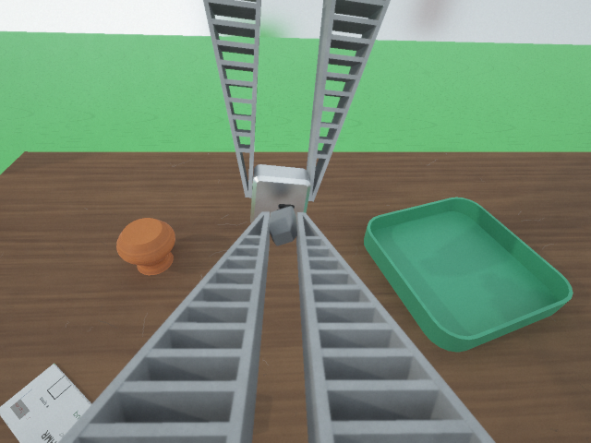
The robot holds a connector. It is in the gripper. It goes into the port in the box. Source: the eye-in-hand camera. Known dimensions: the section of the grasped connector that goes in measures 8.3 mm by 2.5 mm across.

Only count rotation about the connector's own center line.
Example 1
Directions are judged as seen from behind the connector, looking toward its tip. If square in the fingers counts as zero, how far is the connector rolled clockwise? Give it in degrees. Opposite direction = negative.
-20
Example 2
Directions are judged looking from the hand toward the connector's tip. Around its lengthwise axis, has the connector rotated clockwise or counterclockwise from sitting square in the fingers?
counterclockwise
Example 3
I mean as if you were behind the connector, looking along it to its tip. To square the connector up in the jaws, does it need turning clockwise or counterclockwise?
clockwise
